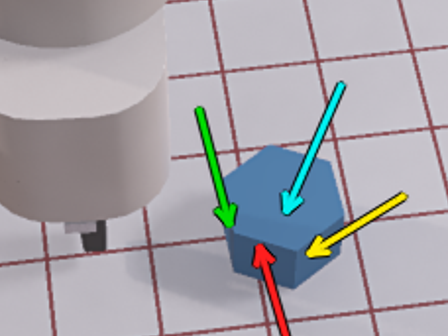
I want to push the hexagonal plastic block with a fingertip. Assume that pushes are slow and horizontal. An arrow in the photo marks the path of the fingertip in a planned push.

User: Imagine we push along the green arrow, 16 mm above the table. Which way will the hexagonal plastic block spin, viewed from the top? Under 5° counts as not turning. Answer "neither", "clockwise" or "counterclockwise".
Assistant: counterclockwise

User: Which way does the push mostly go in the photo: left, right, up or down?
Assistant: down
